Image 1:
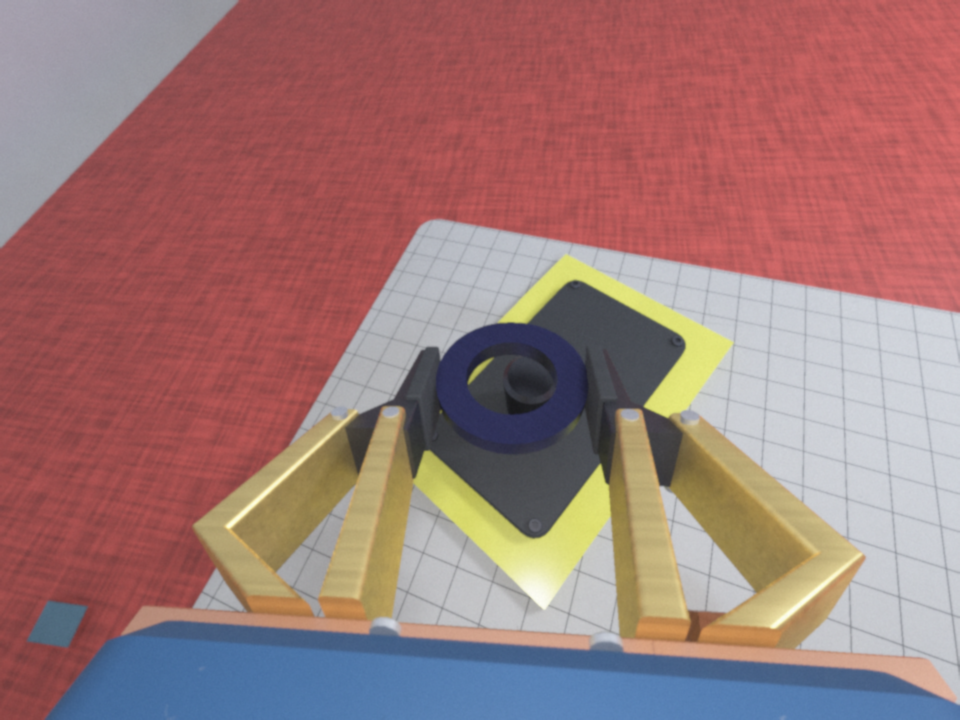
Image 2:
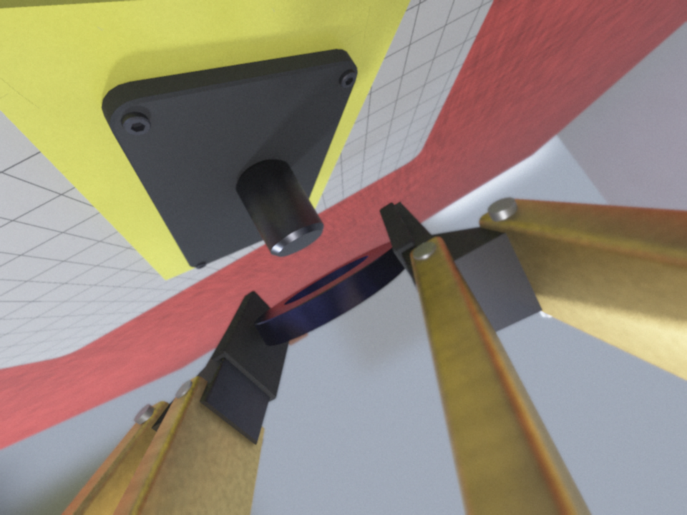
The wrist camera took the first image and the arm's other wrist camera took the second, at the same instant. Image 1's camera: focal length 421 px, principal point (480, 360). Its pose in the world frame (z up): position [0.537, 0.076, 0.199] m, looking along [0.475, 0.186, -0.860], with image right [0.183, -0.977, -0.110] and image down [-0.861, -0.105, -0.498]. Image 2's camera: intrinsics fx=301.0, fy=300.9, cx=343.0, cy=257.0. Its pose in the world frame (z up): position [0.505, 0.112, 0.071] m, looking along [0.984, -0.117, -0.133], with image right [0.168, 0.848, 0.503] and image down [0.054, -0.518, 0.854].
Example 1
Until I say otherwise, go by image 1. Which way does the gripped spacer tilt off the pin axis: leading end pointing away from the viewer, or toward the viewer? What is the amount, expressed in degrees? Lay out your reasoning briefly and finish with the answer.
Leading end at (511, 388)
10 mm back along its center line: (511, 371)
If it were straight, that would be at (509, 375)
The difference has a component of 4.4 px away from the viewer
At about 2.58 px/mm, that's 4.4 / 2.58 = 1.7 mm
Its back end leans asin(1.7 / 10) = 10° that way, so its leading end points toward the viewer
So: 10 degrees toward
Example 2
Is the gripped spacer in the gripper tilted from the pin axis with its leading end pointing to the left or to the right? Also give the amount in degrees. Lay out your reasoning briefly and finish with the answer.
Leading end at (511, 388)
10 mm back along its center line: (511, 371)
If it were straight, that would be at (509, 375)
The difference has a component of 2.0 px to the right
At about 2.93 px/mm, that's 2.0 / 2.93 = 0.7 mm
Its back end leans asin(0.7 / 10) = 4° that way, so its leading end points to the left
So: 4 degrees left
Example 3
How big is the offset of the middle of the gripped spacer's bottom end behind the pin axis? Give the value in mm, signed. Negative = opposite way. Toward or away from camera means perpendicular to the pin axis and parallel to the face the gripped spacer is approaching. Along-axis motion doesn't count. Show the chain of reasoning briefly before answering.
Image 1: leading end at (511, 388), pin at (531, 375)
Image 2: leading end at (326, 279), pin at (300, 243)
Let g be the gap along the axis, d the offset away from image 1's camera, and s the offset to the right in image 1
s ≈ -8.0 mm
In image 1 it looks -4.5 mm out along the axis: 0.47 g + 0.88 d + 0.04 s = -4.5
In image 2 it looks 14.3 mm out along the axis: 0.97 g + 0.22 d + 0.09 s = 14.3
Solving: g = 18.8 mm, d = -14.8 mm
So: -14.8
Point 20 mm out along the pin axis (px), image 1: (530, 350)
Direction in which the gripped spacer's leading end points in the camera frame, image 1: [0.04, 0.64, 0.77]
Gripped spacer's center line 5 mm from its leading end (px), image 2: (333, 292)
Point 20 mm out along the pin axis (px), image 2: (325, 288)
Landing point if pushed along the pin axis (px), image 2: (298, 231)
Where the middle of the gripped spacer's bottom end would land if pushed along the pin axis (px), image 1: (513, 409)
